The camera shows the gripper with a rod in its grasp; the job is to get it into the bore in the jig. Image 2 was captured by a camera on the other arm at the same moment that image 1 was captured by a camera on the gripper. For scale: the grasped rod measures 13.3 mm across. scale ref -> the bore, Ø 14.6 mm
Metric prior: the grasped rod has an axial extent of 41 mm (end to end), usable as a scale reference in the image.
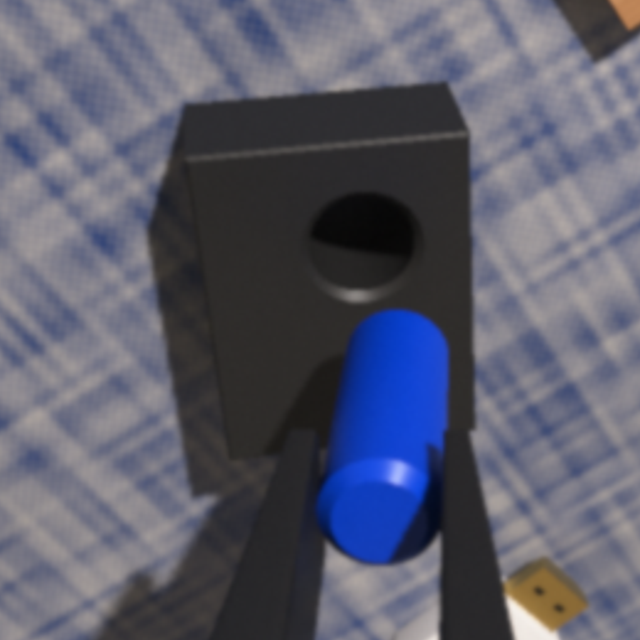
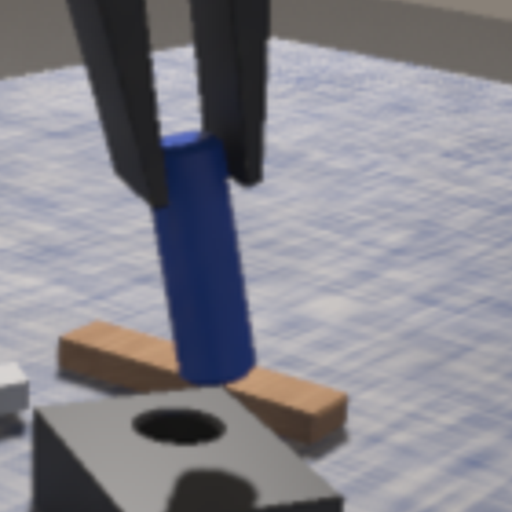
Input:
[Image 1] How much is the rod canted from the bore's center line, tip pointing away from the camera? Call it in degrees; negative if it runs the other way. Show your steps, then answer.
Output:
Tip at (397, 351)
30 mm back along its center line: (384, 469)
If it were straight, that would be at (433, 493)
The difference has a component of 31.4 px nearer to the camera
At about 7.01 px/mm, that's 31.4 / 7.01 = 4.5 mm
Its rear end leans asin(4.5 / 30) = 9° that way, so its tip points further from the camera
Final answer: +9
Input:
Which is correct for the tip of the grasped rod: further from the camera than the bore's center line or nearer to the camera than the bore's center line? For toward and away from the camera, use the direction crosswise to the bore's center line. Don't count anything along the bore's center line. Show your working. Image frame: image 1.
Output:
Image 1: tip at (397, 351), bore at (363, 248)
Image 2: tip at (219, 376), bore at (179, 426)
Let g be the gap along the axis, d the offset away from image 1's camera, and s the offset to the right in image 1
s ≈ 1.3 mm
In image 1 it looks 14.2 mm out along the axis: 0.48 g + 0.88 d - 0.01 s = 14.2
In image 2 it looks 8.6 mm out along the axis: 0.92 g - 0.33 d + 0.21 s = 8.6
Solving: g = 12.4 mm, d = 9.4 mm
Final answer: Further
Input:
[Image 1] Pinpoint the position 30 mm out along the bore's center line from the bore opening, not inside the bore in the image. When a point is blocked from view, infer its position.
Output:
(391, 368)
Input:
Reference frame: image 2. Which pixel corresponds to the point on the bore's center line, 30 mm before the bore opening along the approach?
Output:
(188, 260)
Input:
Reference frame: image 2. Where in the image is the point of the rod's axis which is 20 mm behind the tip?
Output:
(200, 261)
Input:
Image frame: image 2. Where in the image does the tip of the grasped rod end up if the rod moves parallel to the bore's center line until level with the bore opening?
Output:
(214, 445)
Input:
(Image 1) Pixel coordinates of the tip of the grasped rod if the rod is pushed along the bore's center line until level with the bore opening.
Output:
(386, 303)
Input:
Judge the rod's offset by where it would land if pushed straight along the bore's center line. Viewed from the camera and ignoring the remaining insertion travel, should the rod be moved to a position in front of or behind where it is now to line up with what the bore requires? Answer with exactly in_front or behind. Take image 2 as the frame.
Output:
behind
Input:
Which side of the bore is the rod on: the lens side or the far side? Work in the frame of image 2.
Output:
the lens side
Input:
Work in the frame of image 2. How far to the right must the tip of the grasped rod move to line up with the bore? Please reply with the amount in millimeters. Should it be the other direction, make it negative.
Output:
-6.2
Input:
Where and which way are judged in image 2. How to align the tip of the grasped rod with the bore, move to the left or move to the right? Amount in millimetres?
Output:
6.2 mm left
